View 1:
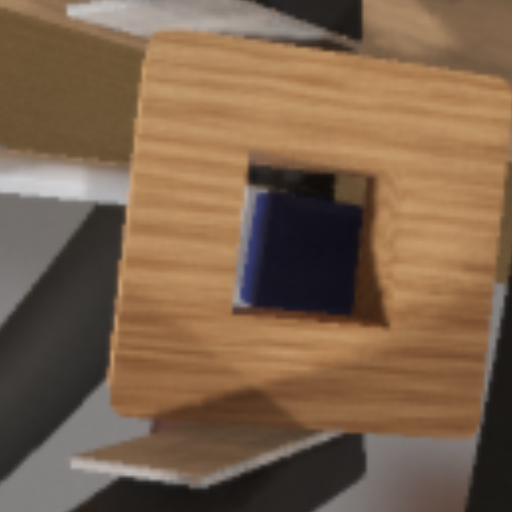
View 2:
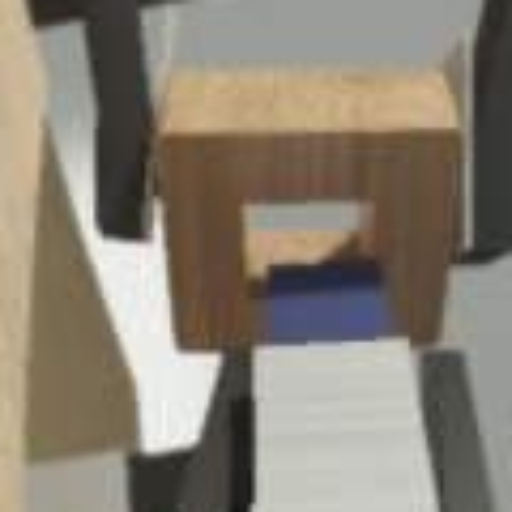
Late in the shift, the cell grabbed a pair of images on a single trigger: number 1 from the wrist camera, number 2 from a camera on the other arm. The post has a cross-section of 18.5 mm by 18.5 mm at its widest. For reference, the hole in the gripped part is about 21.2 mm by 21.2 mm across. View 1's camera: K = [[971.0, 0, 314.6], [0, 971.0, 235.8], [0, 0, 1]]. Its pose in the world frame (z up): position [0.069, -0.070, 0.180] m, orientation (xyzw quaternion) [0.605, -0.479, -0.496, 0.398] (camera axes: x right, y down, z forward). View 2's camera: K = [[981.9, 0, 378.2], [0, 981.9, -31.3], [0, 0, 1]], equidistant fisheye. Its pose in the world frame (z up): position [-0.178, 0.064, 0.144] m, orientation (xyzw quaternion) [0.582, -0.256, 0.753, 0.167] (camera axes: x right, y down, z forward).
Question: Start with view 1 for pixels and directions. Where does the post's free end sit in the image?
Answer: (324, 259)
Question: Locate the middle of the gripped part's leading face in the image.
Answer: (291, 239)
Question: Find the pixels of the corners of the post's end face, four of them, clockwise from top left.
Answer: (286, 205), (376, 220), (361, 312), (271, 298)
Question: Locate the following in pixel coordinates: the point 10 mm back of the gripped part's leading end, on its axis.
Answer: (305, 240)
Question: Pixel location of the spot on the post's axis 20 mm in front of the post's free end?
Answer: (356, 264)
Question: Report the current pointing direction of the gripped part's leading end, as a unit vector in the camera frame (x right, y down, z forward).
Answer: [-0.22, 0.00, 0.98]
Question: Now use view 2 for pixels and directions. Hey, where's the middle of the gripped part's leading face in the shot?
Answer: (309, 253)
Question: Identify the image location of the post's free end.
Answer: (324, 294)
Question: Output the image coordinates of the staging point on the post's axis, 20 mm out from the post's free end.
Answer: (318, 222)
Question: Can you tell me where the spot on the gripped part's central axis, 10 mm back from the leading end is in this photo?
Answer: (306, 217)
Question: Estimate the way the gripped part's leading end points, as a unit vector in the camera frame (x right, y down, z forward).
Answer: [0.11, 0.39, -0.91]
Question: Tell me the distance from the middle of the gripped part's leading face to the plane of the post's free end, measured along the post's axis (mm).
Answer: 3.7
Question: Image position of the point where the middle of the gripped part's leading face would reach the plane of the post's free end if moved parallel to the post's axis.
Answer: (310, 267)
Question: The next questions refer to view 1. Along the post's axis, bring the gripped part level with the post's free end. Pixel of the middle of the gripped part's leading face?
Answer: (287, 239)
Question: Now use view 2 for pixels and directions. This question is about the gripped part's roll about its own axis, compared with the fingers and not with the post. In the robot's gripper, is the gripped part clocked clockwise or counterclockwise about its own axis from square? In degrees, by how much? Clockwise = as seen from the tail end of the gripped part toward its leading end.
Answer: 7 degrees clockwise
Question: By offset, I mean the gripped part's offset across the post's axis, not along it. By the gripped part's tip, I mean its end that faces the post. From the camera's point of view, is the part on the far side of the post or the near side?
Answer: The near side
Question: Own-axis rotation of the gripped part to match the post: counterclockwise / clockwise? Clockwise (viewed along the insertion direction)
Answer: clockwise
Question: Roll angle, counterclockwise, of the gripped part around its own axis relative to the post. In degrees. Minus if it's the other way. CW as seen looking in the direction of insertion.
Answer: 3
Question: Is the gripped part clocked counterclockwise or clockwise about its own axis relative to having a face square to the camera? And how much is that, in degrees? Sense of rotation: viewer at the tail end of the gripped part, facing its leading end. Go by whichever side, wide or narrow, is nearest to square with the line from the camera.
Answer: 4 degrees counterclockwise
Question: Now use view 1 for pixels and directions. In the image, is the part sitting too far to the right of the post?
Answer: No
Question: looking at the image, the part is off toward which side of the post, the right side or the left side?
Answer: the left side
